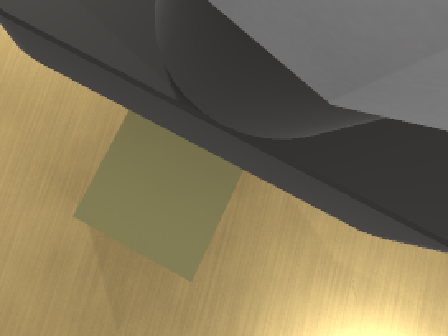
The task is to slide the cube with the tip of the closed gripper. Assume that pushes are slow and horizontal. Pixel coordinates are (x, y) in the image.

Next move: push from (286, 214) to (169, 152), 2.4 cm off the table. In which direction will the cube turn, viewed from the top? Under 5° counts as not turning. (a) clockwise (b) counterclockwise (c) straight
b

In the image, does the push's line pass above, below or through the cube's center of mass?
Above it

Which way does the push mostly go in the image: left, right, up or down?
left
